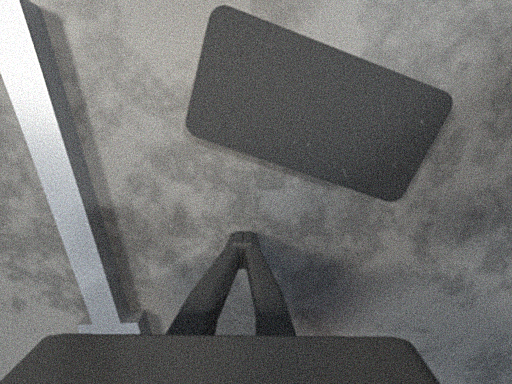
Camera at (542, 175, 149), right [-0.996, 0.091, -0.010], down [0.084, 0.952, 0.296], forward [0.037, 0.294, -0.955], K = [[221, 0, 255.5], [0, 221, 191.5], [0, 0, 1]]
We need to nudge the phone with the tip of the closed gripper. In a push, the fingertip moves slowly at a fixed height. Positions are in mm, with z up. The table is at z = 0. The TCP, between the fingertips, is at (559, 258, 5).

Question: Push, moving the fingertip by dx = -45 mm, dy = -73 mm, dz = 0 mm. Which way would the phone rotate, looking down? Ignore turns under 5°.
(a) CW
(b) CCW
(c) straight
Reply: c

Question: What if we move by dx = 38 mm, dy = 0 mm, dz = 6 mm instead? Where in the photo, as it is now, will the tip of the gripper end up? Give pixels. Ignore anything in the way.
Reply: (191, 251)

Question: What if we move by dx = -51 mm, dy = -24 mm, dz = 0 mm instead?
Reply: (313, 206)
